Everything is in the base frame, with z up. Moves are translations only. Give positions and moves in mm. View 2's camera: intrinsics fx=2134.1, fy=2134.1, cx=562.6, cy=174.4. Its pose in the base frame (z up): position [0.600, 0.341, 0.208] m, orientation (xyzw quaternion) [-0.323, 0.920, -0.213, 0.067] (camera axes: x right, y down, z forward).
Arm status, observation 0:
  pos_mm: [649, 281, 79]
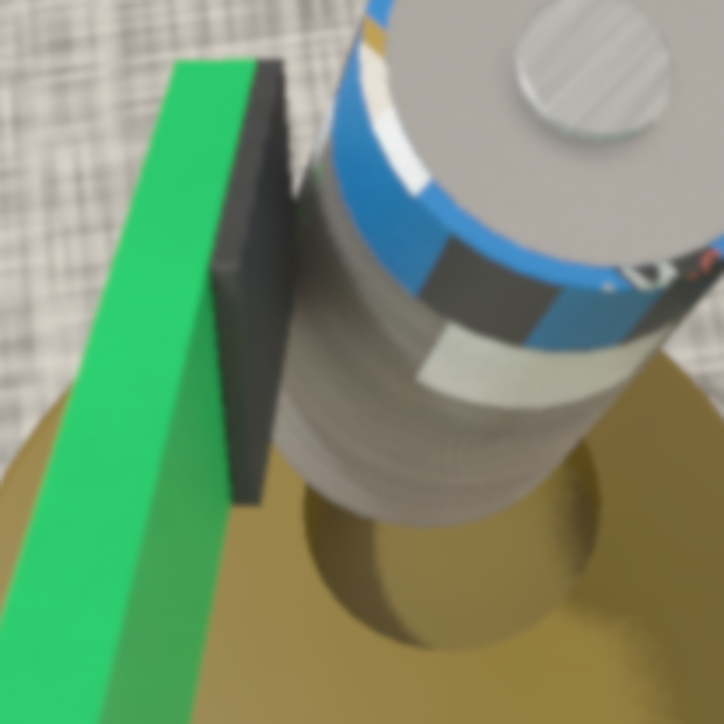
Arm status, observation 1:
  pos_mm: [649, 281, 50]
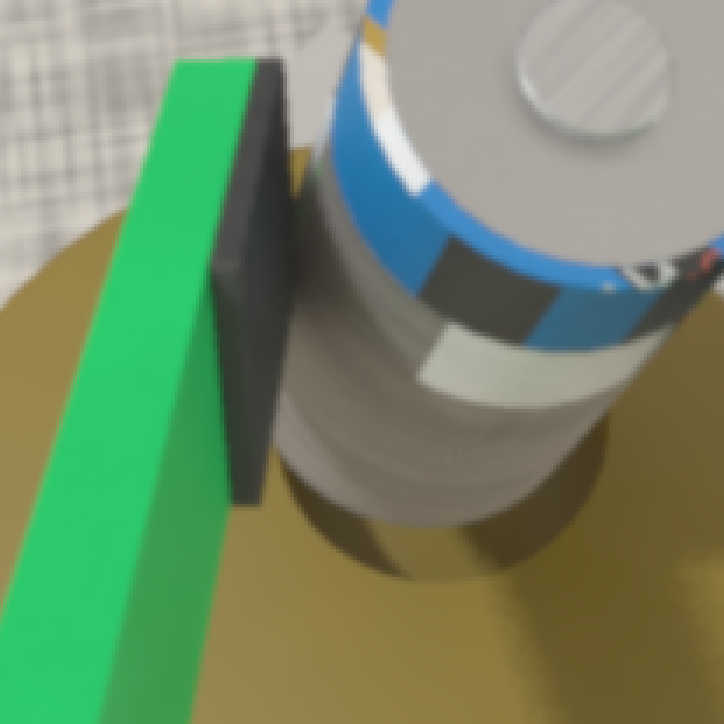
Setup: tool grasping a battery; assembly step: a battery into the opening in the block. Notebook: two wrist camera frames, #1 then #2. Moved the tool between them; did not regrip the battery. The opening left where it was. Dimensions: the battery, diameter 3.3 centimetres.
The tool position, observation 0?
[649, 281, 79]
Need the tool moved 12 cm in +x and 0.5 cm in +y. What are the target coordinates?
[769, 286, 50]
